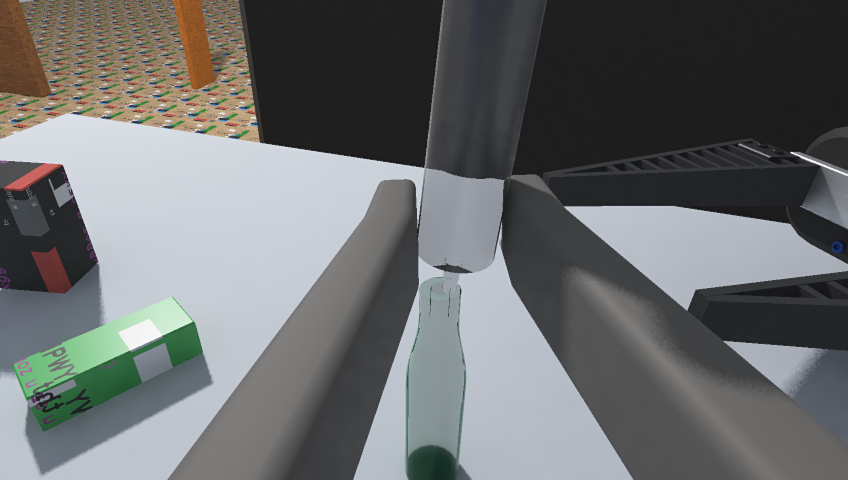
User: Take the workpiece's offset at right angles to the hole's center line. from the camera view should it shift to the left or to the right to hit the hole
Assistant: to the left
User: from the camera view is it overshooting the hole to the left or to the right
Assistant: to the right
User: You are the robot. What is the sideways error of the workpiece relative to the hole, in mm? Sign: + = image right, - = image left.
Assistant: +2.1 mm
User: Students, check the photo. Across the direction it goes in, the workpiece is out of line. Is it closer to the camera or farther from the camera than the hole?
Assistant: Closer
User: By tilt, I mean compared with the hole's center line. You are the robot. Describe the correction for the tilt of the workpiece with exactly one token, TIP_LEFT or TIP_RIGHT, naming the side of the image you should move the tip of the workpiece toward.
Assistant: TIP_RIGHT
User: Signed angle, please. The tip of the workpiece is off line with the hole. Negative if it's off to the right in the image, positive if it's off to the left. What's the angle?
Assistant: 4.5°
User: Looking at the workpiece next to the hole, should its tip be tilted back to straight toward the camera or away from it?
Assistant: Its tip should be tilted back away from the camera.
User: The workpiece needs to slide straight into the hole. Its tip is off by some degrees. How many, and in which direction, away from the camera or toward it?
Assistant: 1.5 degrees, toward the camera.
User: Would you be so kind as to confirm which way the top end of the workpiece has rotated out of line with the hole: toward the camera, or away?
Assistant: Away
